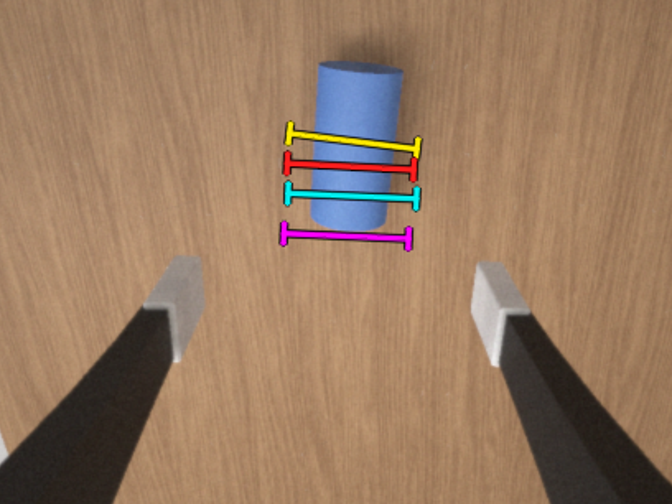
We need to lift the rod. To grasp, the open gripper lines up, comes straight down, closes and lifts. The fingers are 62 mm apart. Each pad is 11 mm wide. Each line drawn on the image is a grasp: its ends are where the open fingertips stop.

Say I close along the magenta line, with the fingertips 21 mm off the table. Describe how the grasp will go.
The fingers miss it, and close on air.
